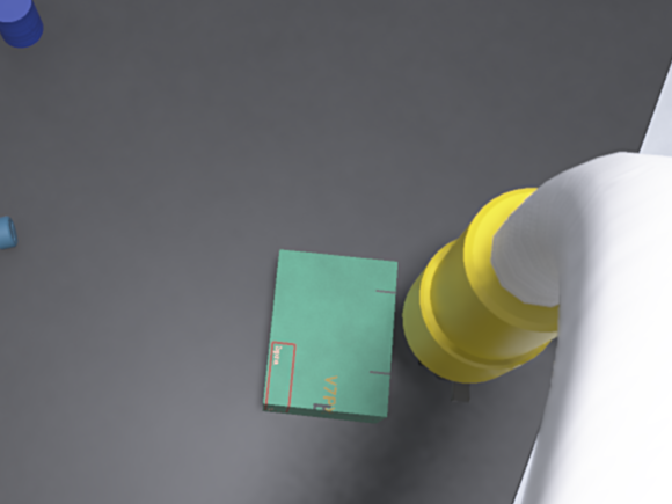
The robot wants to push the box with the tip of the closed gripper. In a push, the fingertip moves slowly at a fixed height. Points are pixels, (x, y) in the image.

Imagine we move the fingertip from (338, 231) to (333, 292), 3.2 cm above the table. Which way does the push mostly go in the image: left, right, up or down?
down

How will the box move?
It slides along with almost no turn.
